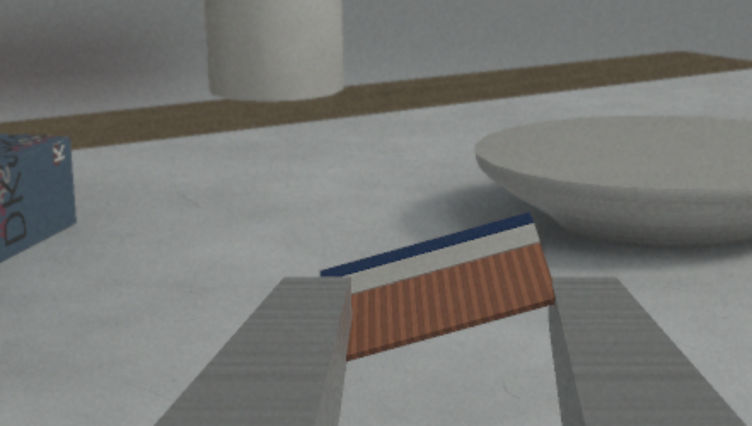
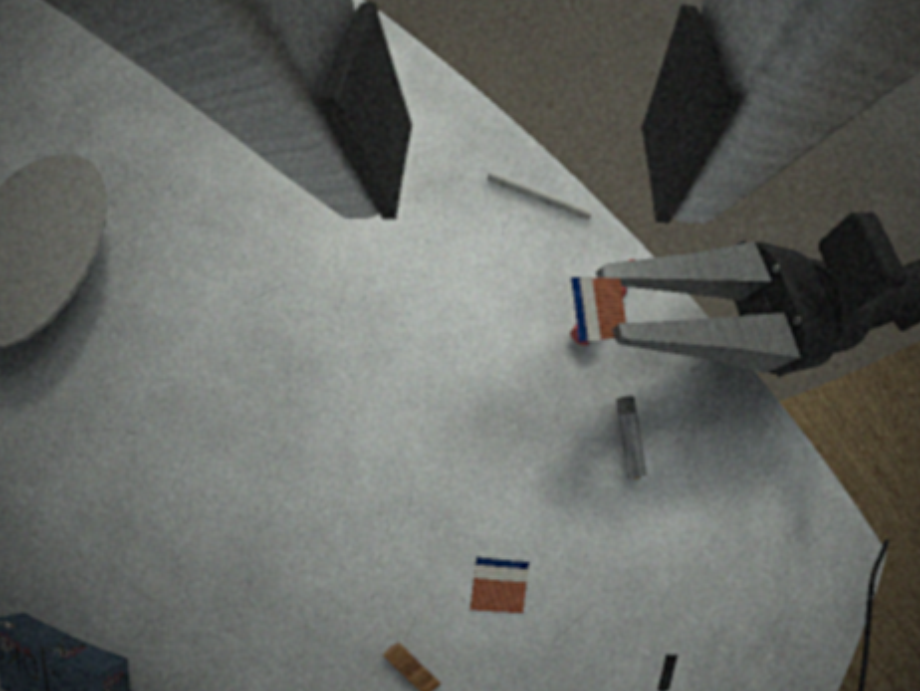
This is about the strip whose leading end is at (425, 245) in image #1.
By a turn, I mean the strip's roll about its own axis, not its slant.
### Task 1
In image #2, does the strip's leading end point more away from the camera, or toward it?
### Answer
Toward
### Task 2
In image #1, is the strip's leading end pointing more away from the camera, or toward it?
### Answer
Away
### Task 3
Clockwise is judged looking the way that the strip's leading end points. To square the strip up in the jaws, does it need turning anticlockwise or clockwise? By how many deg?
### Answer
Clockwise, 15°
